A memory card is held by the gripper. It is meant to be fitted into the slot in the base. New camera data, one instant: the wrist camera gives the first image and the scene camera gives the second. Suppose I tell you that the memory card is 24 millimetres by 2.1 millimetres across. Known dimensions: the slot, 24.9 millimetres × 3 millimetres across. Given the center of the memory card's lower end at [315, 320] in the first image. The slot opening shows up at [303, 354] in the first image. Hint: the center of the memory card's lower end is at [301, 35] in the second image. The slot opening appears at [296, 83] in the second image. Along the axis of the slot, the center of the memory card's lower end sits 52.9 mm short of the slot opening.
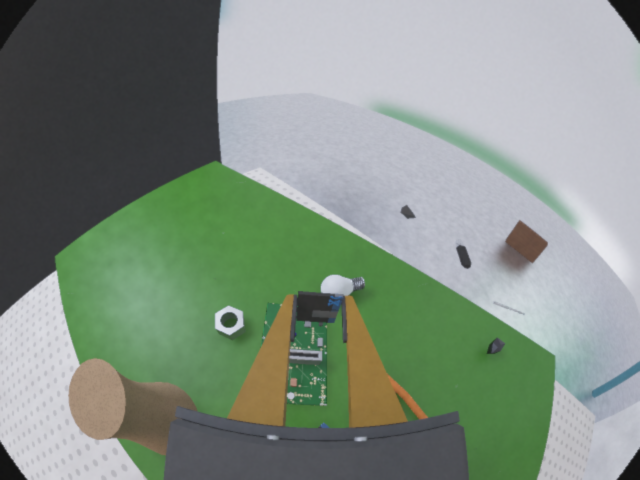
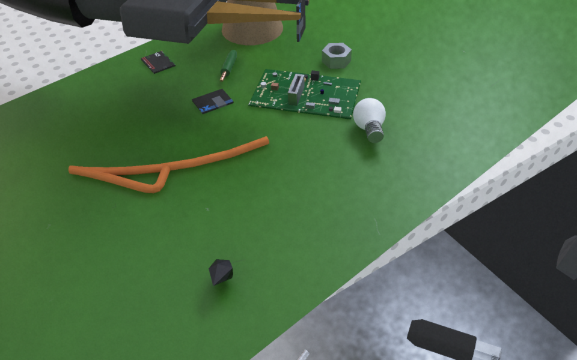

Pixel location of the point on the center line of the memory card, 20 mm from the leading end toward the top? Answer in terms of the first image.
[318, 305]

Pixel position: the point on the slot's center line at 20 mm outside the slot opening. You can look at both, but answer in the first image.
[305, 346]

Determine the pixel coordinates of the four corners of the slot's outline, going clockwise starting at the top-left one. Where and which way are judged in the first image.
[288, 351], [318, 353], [318, 357], [288, 355]

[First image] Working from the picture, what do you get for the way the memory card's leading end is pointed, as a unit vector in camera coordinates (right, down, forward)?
[-0.11, 0.70, 0.71]

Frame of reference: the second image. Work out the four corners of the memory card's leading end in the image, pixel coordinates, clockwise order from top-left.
[303, 28], [305, 28], [299, 42], [296, 42]

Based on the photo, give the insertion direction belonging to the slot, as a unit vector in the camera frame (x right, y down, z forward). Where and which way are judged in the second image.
[0.03, 0.71, 0.70]

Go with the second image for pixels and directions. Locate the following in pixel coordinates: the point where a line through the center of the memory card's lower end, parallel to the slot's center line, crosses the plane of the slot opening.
[301, 86]

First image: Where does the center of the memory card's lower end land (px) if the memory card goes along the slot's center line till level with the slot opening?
[308, 348]

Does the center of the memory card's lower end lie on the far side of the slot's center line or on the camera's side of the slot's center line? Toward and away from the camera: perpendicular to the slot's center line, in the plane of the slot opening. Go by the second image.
camera's side

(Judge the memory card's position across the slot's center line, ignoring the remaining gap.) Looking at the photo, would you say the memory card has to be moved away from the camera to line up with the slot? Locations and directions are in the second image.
Yes

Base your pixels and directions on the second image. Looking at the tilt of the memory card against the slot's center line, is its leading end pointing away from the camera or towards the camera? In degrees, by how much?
1 degree towards

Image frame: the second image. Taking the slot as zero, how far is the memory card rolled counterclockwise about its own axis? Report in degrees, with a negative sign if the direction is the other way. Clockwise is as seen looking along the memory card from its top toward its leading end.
0

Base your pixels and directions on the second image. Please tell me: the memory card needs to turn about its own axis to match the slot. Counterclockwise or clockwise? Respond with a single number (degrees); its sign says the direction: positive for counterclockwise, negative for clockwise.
0

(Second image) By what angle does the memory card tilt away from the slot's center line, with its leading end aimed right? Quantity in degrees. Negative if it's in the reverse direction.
0

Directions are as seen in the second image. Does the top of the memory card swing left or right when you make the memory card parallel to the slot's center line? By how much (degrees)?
0 degrees
